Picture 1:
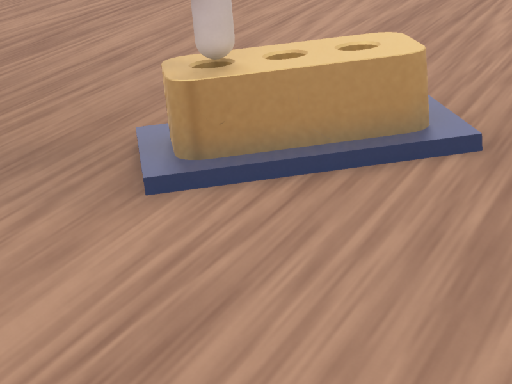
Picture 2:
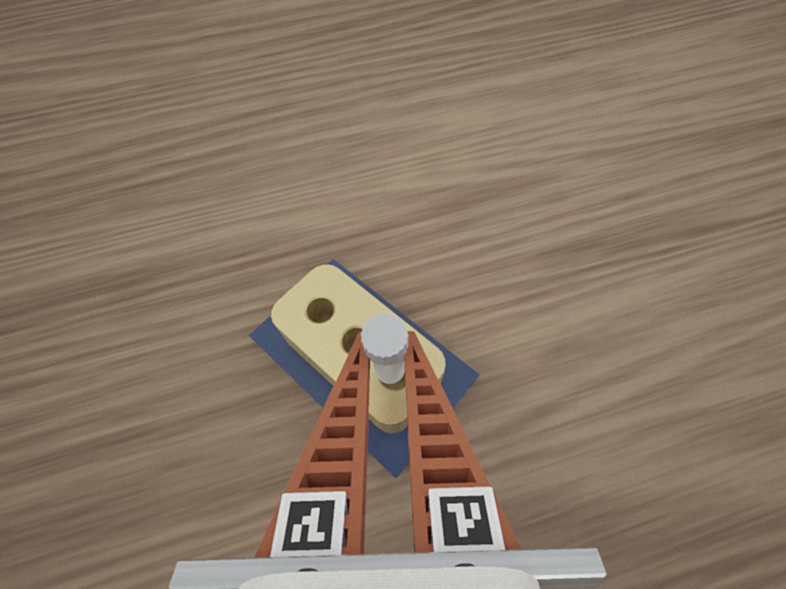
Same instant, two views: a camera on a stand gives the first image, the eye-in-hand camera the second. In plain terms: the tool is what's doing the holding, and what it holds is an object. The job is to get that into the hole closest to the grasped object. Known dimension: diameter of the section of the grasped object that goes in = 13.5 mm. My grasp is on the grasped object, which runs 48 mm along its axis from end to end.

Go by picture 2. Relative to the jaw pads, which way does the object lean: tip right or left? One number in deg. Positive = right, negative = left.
1
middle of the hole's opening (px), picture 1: (211, 63)
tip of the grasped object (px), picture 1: (216, 58)
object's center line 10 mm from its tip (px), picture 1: (213, 29)
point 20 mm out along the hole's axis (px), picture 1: (205, 4)
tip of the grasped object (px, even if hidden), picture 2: (390, 372)
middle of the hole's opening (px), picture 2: (395, 374)
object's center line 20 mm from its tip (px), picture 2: (388, 358)
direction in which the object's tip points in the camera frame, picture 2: [0.04, 0.45, 0.89]
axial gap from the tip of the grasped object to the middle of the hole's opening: 1.2 mm
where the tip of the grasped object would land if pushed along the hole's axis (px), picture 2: (390, 373)
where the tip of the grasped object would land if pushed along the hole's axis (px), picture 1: (217, 62)
